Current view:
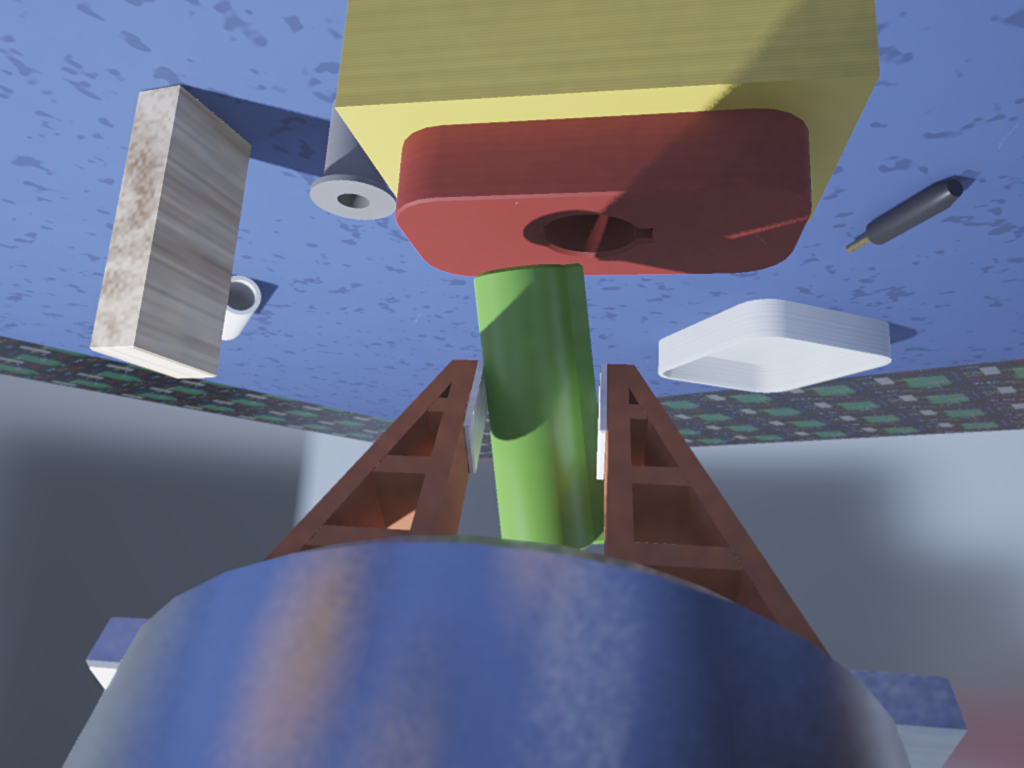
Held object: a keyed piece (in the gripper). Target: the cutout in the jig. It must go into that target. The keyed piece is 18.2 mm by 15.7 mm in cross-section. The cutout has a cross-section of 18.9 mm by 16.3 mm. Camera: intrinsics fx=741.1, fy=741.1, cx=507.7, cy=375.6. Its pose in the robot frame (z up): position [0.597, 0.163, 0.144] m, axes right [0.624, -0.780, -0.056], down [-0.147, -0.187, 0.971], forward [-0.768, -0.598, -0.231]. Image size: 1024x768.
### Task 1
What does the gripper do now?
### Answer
Tilt the keyed piece's back end 9° left and 16° toward the camera, pivoting on its tip. Roll it 4° counterclockwise, as seen from its back end. Move the keyed piece 11 mm right and 4 mm away from the camera. Then push it straight in.

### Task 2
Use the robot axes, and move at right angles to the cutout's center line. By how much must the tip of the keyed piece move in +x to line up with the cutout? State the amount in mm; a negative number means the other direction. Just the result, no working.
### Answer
+5

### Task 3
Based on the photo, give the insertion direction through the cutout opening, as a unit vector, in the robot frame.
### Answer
[0.00, 0.00, -1.00]

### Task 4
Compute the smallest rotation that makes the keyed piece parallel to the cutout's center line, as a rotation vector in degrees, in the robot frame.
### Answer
[-17, 6, 0]

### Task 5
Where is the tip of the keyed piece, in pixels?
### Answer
(520,270)

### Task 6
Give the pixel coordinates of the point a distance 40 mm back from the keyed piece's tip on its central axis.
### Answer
(545,507)

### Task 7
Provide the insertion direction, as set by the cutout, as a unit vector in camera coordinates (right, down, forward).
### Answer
[0.06, -0.97, 0.23]

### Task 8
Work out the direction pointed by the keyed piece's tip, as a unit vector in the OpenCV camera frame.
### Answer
[-0.11, -0.99, -0.04]

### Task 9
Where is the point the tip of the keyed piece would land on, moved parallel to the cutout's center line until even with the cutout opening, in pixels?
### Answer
(522,226)

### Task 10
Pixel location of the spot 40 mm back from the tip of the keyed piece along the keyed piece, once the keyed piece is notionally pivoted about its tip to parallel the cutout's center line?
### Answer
(506,514)
